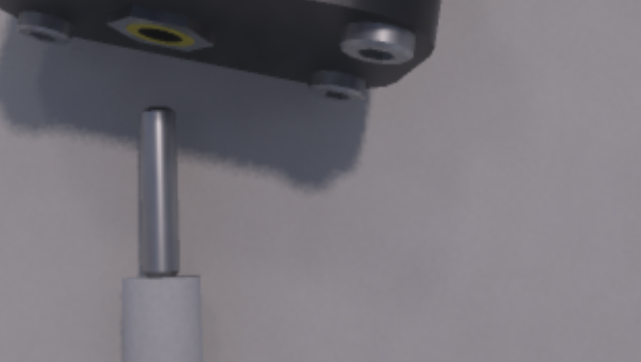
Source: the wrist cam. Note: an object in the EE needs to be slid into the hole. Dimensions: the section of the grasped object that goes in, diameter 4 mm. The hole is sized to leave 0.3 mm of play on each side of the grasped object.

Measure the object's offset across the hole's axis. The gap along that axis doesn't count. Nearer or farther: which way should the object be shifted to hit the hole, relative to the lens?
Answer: Nearer

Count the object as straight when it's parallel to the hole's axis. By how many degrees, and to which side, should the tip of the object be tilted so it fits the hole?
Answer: 13° to the right
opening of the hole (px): (160, 35)
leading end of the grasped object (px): (157, 108)
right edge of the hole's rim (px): (182, 39)
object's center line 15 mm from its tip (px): (160, 247)
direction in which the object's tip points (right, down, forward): [-0.03, -0.98, 0.21]
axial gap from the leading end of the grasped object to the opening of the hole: 5.7 mm
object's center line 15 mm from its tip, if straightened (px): (128, 245)
